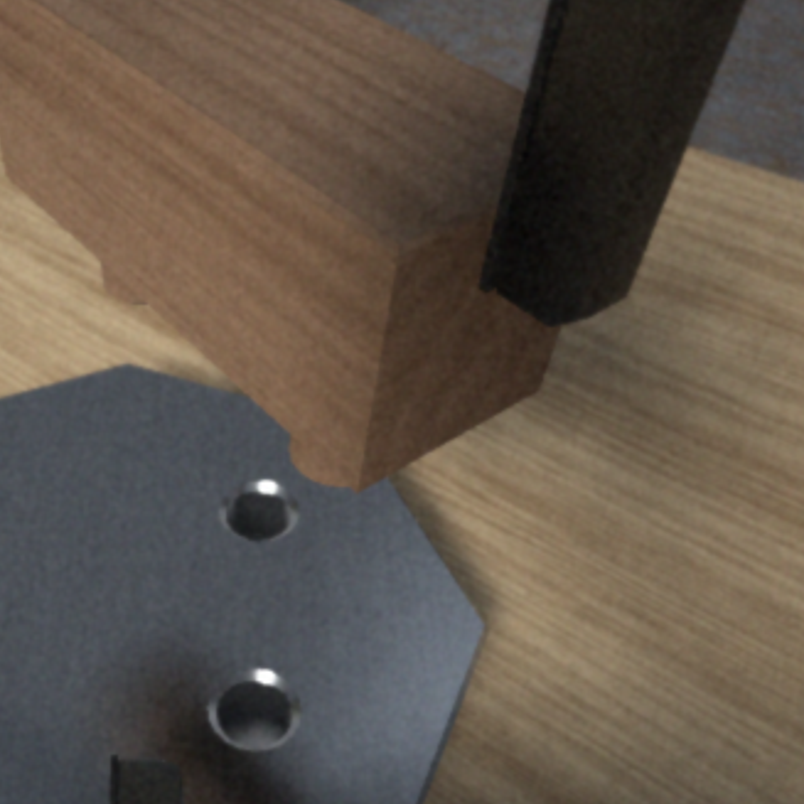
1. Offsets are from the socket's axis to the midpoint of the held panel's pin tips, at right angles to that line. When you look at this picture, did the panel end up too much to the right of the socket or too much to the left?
left
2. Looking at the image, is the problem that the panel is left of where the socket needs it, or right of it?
It's left of it.
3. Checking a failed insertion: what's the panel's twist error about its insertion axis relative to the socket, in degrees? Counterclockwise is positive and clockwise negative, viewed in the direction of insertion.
38°
